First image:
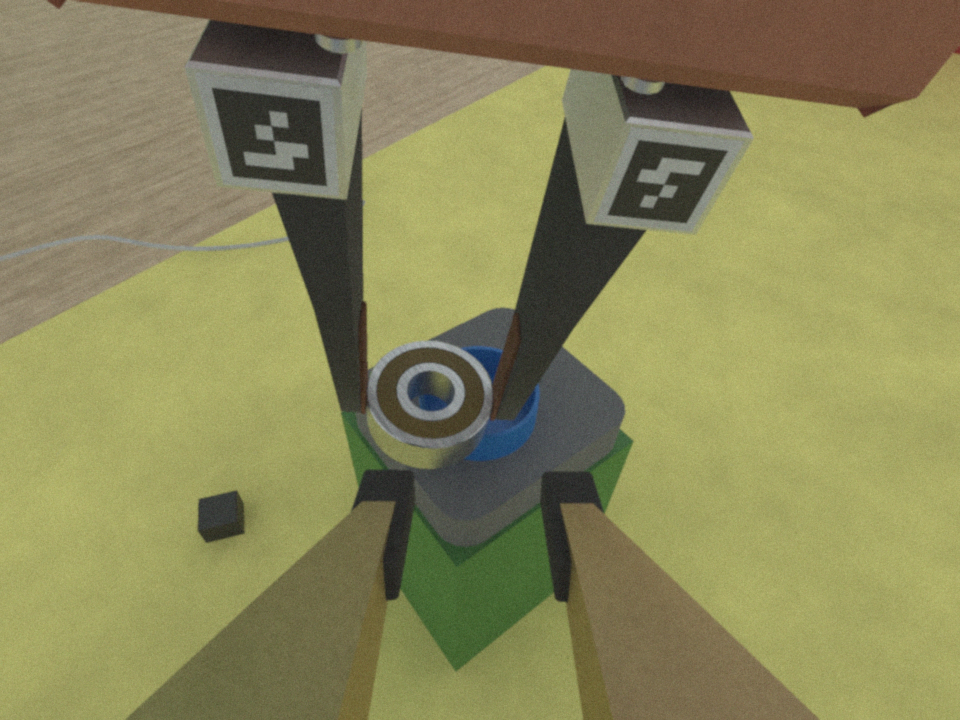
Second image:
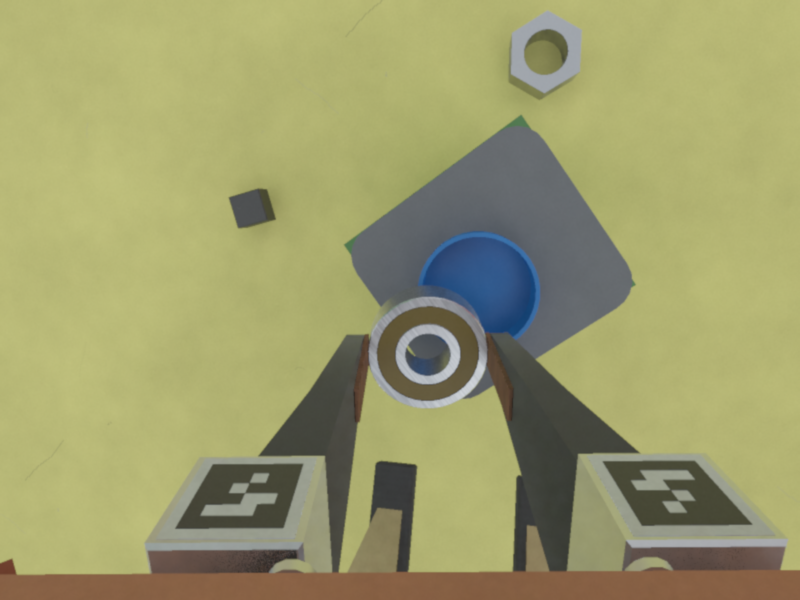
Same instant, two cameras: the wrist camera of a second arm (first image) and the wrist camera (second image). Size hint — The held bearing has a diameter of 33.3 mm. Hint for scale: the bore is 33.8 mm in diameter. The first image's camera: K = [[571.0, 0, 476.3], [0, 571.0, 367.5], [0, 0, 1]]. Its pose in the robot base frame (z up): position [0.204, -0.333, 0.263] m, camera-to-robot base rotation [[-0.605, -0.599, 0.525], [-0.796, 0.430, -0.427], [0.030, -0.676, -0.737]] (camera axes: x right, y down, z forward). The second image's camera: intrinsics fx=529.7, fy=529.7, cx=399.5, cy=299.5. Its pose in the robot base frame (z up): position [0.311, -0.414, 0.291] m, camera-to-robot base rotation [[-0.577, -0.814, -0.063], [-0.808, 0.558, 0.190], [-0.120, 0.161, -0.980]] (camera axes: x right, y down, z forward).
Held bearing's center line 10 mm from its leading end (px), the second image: (427, 352)
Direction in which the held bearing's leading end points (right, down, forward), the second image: [0.01, -0.29, 0.96]
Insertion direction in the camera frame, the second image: [0.12, -0.16, 0.98]
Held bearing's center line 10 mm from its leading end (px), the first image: (430, 394)
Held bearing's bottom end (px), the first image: (427, 413)
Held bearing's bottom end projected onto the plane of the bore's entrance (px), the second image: (427, 335)
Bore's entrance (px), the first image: (479, 388)
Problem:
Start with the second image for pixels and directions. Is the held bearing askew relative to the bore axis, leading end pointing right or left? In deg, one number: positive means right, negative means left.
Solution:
-6
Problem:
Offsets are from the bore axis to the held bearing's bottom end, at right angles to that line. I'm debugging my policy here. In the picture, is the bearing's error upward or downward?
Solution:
Downward
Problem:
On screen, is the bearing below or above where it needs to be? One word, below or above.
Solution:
below
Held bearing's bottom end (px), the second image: (426, 339)
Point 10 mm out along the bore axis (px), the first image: (480, 366)
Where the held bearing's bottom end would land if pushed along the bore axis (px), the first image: (428, 424)
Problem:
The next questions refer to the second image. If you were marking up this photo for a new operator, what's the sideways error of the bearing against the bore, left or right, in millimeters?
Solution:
Left, 15.0 mm
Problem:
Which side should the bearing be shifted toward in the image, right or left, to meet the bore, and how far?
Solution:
Right, 15.0 mm
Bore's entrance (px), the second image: (477, 293)
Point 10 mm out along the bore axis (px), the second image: (478, 298)
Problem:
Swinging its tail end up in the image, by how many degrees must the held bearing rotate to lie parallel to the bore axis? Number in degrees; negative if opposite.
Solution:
8
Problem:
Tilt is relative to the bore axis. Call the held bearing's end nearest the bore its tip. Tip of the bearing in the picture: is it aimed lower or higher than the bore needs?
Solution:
higher
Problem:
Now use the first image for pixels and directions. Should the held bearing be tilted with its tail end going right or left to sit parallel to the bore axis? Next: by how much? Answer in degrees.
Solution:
Left, 6°
